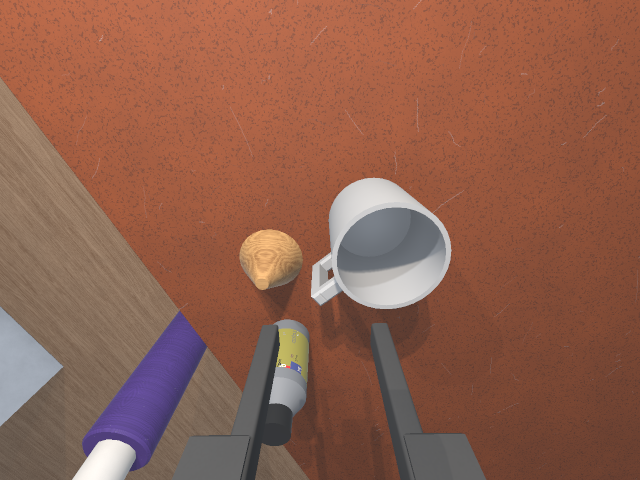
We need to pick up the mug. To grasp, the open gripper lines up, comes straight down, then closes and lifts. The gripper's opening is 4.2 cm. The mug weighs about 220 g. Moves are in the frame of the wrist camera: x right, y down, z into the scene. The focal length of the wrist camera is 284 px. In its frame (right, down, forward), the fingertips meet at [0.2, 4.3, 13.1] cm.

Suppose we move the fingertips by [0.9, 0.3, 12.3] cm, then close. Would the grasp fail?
Yes
